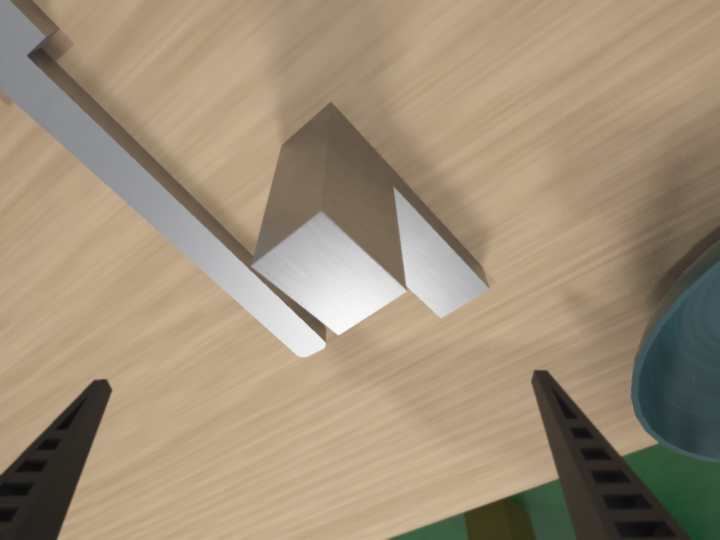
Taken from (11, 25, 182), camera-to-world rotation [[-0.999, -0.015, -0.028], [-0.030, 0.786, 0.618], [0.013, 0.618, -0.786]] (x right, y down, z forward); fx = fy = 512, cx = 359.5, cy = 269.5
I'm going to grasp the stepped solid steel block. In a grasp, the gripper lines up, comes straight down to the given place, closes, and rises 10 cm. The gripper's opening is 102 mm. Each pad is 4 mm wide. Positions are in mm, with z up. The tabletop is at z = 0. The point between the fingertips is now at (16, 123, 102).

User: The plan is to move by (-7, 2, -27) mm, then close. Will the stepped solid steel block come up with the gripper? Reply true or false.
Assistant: false
